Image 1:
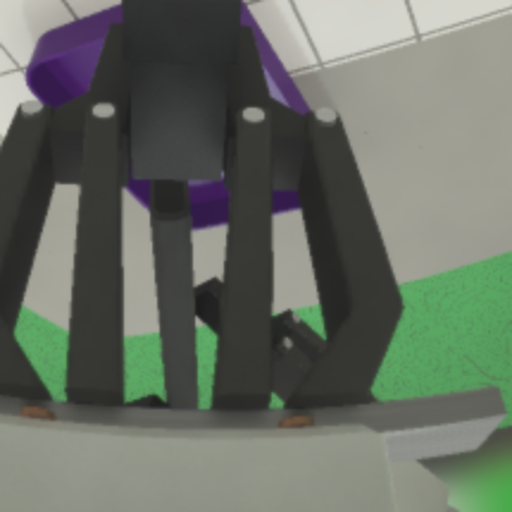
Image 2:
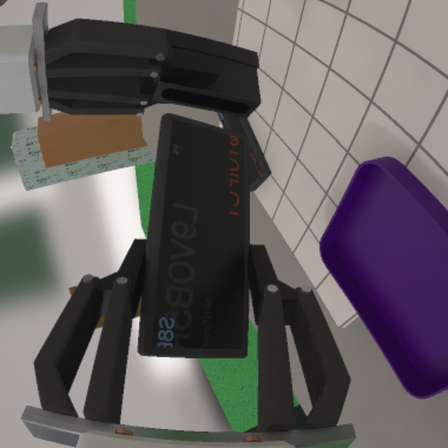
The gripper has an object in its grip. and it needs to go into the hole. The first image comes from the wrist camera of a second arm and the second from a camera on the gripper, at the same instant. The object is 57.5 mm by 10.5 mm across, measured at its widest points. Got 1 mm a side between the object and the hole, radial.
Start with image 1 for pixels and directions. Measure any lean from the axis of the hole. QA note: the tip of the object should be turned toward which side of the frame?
Right
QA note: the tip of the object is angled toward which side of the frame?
Left
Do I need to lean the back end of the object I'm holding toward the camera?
No.
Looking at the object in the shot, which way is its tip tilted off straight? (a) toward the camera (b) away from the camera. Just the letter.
b
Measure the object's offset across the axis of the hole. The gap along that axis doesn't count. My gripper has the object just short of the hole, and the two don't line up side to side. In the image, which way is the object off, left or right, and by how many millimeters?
Left, 2.7 mm
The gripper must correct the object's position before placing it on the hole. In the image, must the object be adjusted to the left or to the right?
To the right
